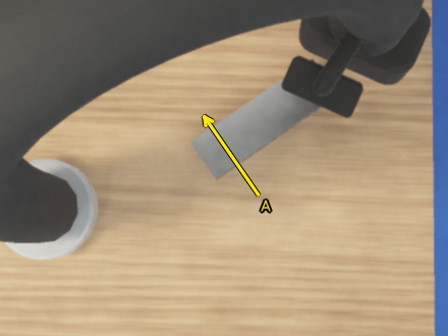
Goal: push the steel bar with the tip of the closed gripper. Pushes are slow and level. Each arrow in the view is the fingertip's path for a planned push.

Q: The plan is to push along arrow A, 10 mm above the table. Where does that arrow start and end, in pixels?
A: From (258, 194) to (204, 116)

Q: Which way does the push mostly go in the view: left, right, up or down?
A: up

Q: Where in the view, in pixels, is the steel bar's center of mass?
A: (264, 119)

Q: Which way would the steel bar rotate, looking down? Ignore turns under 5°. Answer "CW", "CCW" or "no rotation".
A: CW
